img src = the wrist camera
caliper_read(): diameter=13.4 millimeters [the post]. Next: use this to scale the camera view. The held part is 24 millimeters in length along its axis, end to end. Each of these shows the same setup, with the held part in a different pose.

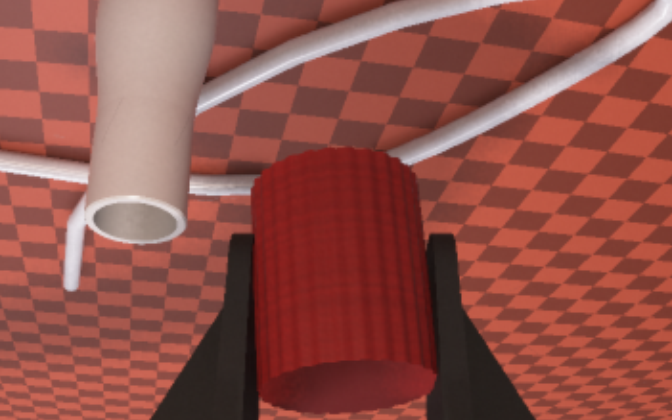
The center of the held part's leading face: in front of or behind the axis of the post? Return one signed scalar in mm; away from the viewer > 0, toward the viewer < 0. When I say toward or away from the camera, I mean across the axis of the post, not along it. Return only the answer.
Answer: -12

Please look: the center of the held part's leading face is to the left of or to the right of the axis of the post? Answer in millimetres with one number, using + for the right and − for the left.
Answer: 24

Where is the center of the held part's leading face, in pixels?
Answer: (334, 190)

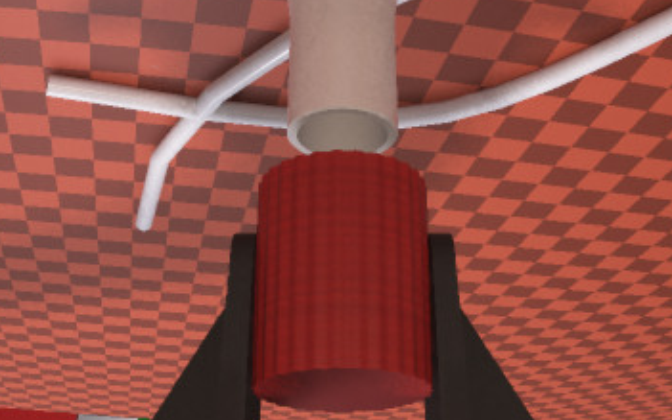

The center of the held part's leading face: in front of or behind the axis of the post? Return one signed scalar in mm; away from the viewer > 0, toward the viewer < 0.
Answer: 0

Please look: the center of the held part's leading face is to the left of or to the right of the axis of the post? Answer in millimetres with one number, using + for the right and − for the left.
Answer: 0

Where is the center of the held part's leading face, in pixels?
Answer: (342, 189)

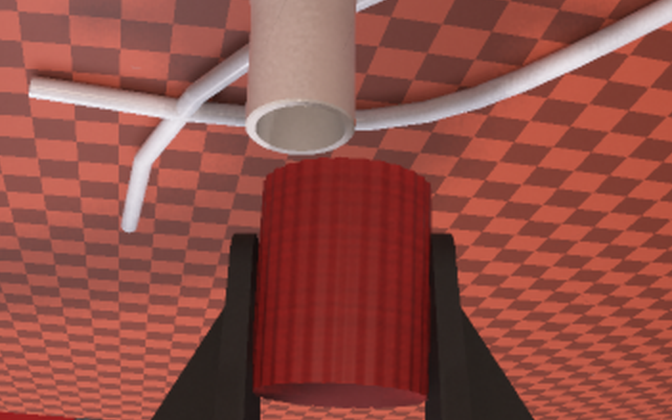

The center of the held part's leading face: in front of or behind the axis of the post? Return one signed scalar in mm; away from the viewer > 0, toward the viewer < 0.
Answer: -1

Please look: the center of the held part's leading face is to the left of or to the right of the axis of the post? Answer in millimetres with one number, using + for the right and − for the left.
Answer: 6

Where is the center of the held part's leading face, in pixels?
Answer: (347, 188)

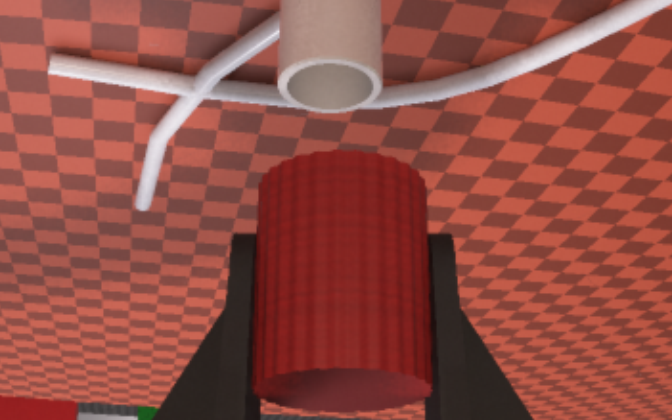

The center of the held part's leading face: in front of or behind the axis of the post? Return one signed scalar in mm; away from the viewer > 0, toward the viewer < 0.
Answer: -3

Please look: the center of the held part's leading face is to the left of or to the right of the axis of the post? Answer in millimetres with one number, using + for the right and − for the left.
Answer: 2

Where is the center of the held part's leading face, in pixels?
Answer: (342, 189)

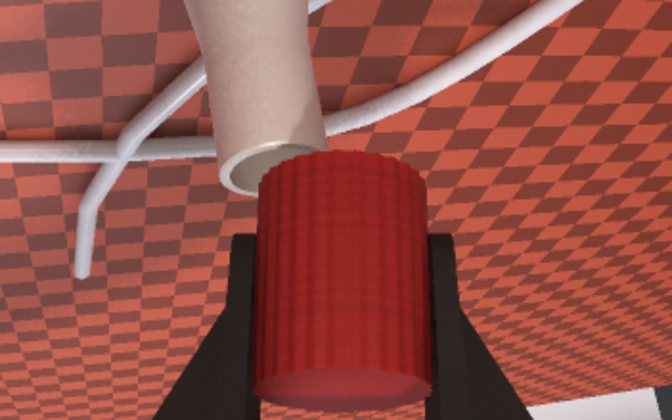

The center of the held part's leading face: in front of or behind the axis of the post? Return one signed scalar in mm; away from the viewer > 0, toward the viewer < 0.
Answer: 0

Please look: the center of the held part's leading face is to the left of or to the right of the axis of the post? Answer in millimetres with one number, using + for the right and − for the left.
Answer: 7

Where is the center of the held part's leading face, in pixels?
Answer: (342, 189)
